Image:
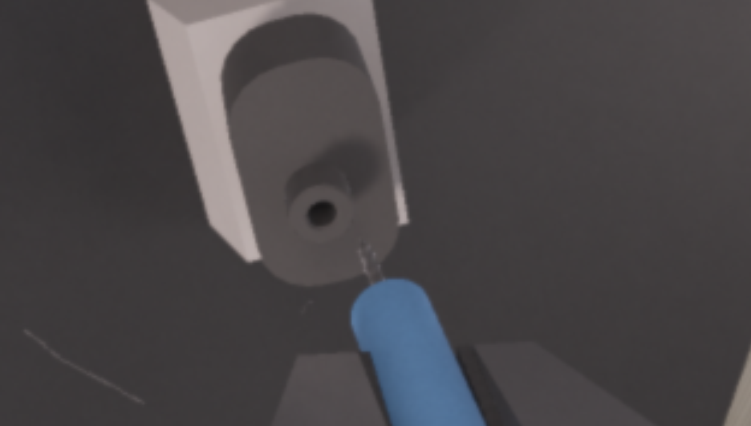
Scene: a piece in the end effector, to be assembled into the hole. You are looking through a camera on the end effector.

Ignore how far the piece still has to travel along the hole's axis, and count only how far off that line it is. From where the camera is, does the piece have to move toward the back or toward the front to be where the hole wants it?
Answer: front

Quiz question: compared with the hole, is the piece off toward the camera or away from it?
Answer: Away from it

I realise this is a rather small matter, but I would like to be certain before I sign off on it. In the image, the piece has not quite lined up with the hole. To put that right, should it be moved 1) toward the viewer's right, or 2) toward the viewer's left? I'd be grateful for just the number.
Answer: 2

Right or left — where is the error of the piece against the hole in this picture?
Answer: Right

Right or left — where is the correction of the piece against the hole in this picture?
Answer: Left

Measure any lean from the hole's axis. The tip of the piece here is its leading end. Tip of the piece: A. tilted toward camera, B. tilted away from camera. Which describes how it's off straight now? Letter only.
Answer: B

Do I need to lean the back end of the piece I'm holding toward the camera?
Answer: No.

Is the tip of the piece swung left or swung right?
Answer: It's swung left.

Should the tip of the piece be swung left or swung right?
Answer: It should be swung right.

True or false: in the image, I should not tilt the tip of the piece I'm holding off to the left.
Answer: True
